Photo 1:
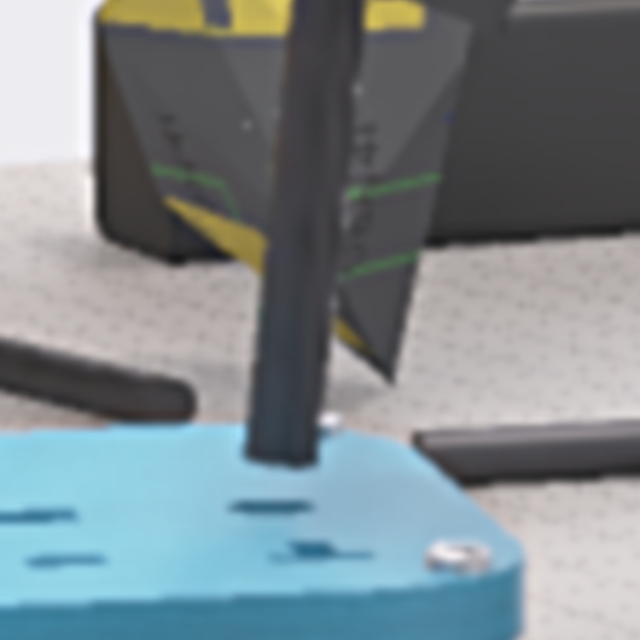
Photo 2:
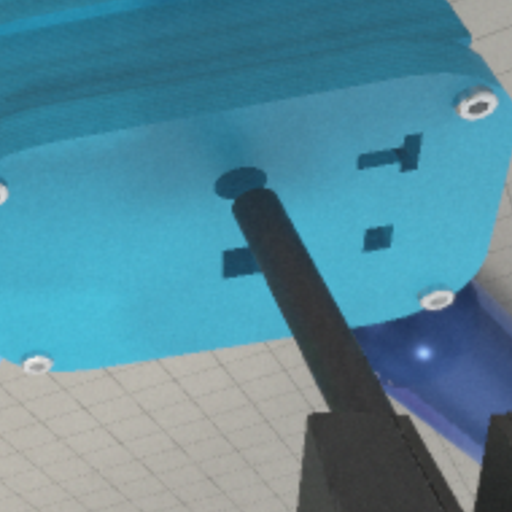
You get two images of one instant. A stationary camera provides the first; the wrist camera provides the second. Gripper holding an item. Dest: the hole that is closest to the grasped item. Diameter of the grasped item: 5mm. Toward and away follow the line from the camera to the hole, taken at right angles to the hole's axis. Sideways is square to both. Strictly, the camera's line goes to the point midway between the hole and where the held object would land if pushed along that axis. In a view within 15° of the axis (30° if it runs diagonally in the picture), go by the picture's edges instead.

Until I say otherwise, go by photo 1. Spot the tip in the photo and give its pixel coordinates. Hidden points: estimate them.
(280, 460)
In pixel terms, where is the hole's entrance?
(271, 507)
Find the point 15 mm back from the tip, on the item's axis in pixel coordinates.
(304, 232)
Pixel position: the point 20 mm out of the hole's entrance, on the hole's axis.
(268, 199)
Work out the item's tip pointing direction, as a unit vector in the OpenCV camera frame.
[-0.08, 0.97, 0.22]
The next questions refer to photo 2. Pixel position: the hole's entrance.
(240, 183)
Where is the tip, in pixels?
(254, 204)
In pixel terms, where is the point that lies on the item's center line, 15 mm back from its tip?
(320, 330)
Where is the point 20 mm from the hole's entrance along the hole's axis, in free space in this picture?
(311, 364)
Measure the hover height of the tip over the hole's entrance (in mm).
3.1
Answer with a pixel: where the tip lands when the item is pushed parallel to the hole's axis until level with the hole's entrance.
(245, 179)
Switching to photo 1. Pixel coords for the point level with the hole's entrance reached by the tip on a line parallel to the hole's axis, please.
(280, 508)
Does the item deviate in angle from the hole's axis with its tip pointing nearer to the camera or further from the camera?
further
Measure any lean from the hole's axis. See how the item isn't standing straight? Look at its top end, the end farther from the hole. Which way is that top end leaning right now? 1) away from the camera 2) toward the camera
2
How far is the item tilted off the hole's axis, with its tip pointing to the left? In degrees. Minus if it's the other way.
6
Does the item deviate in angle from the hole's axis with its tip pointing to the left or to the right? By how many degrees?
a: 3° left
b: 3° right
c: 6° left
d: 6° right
c
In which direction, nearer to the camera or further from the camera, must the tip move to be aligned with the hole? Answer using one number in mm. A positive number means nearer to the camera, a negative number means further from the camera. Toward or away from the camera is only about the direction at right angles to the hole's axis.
-0.4
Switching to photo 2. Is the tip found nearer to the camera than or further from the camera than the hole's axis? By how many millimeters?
0.4 mm nearer
